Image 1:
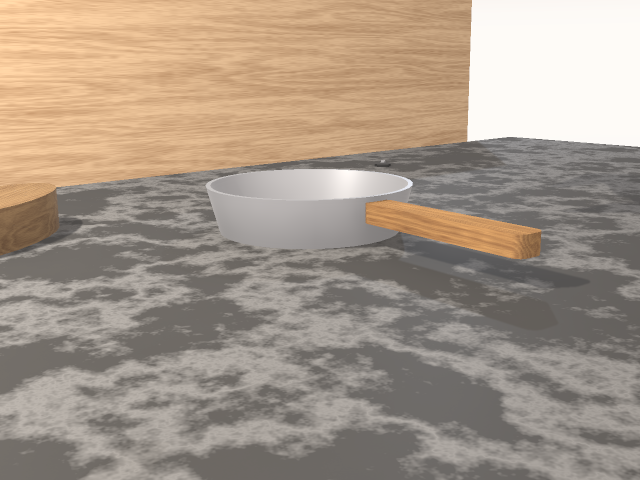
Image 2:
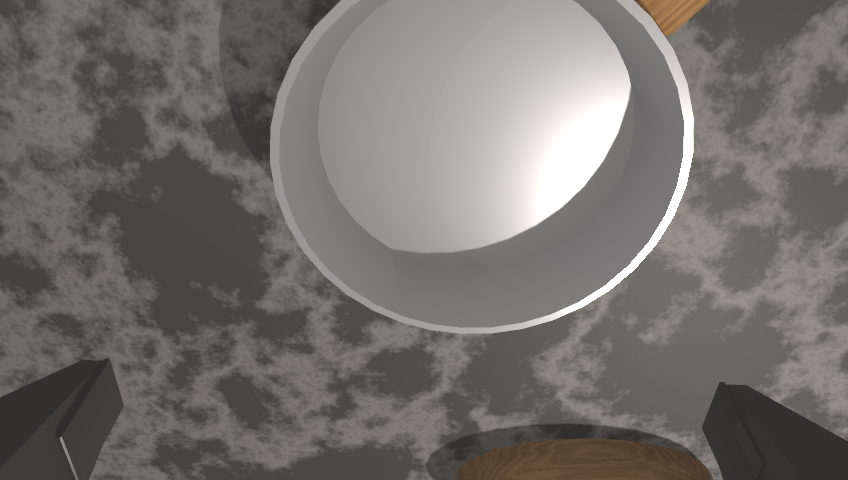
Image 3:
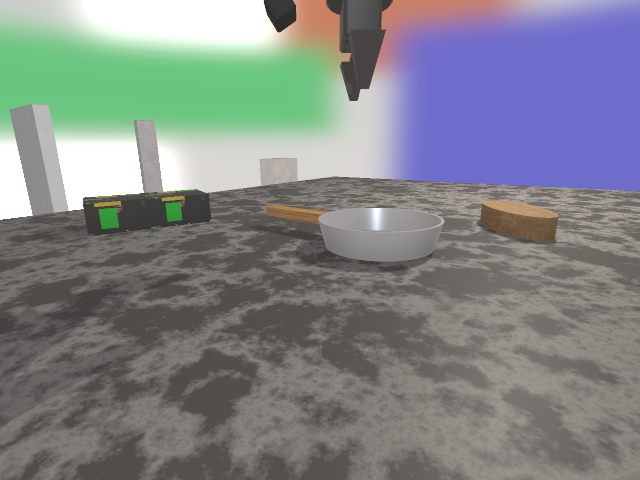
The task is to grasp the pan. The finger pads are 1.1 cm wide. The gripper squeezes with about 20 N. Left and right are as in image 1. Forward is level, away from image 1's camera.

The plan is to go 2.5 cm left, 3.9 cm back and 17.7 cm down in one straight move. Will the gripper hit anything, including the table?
Yes.
